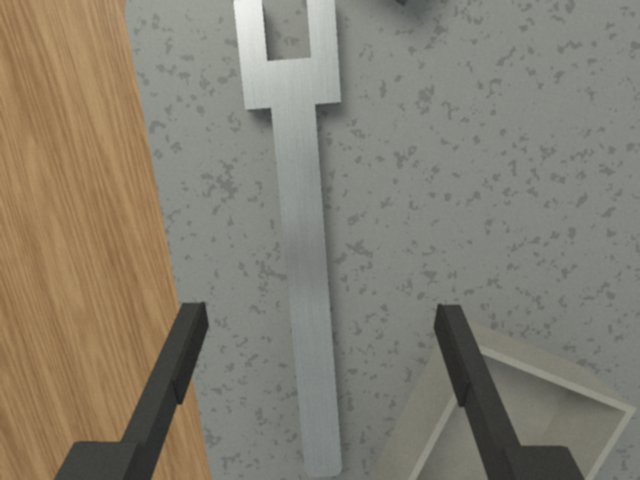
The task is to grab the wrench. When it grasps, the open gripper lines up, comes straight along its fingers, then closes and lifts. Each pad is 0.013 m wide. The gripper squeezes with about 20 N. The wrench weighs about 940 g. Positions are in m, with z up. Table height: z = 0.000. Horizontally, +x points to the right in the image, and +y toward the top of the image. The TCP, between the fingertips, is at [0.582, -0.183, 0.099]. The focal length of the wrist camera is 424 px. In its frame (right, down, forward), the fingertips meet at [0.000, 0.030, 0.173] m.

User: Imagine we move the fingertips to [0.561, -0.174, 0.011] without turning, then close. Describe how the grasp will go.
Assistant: It's held firmly, and lifts cleanly.

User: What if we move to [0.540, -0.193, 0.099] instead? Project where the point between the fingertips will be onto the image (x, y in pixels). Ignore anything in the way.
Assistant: [219, 335]

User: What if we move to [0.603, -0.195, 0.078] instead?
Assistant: [364, 321]

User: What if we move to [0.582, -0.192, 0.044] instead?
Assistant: [321, 292]

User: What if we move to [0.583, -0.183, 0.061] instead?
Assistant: [322, 286]

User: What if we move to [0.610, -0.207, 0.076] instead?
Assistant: [380, 344]

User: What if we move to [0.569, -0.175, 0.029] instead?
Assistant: [298, 256]

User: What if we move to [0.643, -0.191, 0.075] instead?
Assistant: [450, 312]

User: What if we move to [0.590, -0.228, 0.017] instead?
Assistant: [333, 336]
